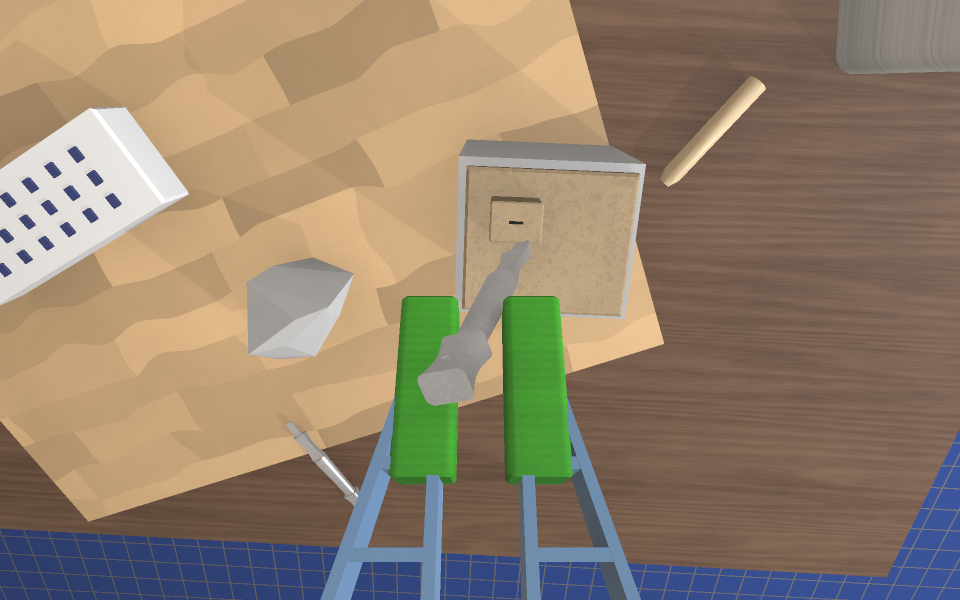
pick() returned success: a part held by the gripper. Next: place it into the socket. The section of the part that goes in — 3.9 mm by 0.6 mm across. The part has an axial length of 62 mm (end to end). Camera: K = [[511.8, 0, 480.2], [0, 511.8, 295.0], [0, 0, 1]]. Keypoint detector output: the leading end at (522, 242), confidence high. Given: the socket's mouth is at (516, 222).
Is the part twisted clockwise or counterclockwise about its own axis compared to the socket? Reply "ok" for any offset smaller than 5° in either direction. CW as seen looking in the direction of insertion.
Counterclockwise
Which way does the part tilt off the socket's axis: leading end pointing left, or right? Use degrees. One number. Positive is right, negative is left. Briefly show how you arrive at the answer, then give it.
Leading end at (522, 242)
50 mm back along its center line: (467, 345)
If it were straight, that would be at (541, 311)
The difference has a component of 73.0 px left
At about 6.34 px/mm, that's 73.0 / 6.34 = 11.5 mm
Its rear end leans asin(11.5 / 50) = 13° that way, so its leading end points right
=> 13
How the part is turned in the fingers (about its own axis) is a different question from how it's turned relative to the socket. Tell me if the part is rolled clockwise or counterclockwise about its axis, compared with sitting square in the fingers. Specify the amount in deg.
Counterclockwise, 21°
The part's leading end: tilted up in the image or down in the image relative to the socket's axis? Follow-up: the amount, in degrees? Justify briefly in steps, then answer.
Leading end at (522, 242)
50 mm back along its center line: (467, 345)
If it were straight, that would be at (541, 311)
The difference has a component of 39.4 px down in the image
At about 5.89 px/mm, that's 39.4 / 5.89 = 6.7 mm
Its rear end leans asin(6.7 / 50) = 8° that way, so its leading end points up in the image
=> Up, 8°
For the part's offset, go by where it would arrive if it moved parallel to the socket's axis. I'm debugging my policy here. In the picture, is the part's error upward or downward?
Downward
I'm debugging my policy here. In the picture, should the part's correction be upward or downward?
Upward
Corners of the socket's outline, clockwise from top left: (509, 220), (523, 221), (523, 224), (508, 224)
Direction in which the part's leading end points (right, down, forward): [0.25, -0.43, 0.87]
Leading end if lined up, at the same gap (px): (519, 236)
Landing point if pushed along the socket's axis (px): (519, 228)
